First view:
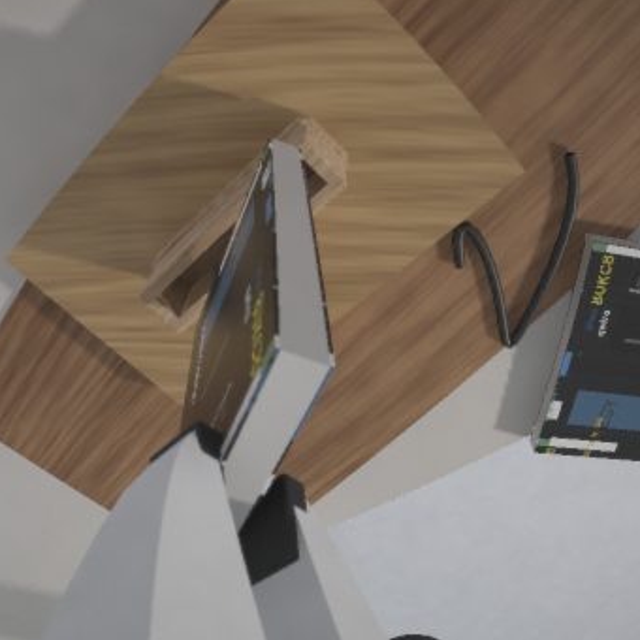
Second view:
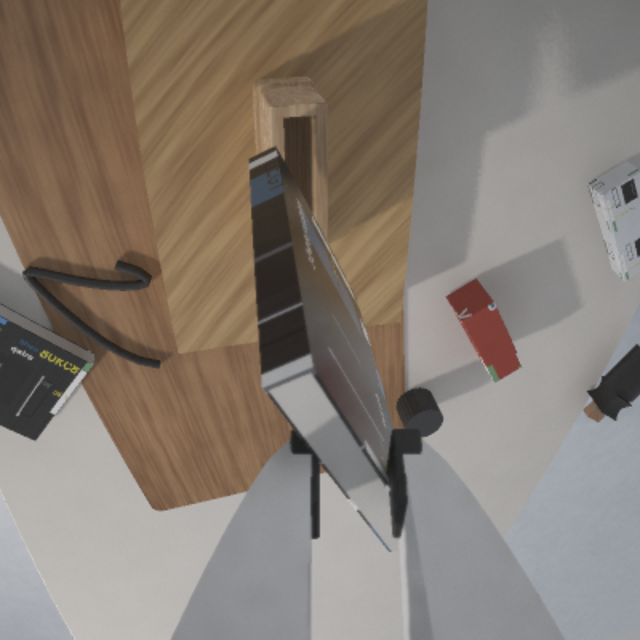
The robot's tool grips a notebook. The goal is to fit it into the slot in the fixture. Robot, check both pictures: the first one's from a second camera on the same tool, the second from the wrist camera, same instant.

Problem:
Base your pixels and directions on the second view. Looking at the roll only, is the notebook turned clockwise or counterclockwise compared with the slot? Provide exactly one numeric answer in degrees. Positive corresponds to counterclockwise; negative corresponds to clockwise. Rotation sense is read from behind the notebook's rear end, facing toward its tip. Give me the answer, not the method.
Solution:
24.0
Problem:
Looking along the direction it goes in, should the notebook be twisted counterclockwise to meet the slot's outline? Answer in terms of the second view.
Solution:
No.
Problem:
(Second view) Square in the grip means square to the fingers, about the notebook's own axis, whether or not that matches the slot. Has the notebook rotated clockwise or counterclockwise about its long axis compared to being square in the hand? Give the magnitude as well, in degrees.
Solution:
counterclockwise, 23.9 degrees
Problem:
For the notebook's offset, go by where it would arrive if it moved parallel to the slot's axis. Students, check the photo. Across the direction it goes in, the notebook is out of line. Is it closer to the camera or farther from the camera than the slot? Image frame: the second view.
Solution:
Farther
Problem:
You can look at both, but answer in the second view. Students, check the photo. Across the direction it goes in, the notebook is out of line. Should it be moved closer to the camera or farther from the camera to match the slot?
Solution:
Closer
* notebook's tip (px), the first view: [244, 243]
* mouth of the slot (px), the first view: [236, 243]
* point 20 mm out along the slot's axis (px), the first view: [230, 263]
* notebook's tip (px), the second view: [307, 232]
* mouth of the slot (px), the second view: [301, 208]
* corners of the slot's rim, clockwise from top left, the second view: [283, 117], [315, 115], [317, 286], [289, 290]
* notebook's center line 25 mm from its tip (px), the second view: [313, 262]
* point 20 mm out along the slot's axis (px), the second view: [310, 229]
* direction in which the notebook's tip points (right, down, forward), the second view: [-0.12, -0.72, 0.68]
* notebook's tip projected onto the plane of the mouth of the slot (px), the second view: [302, 221]
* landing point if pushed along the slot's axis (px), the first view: [247, 232]
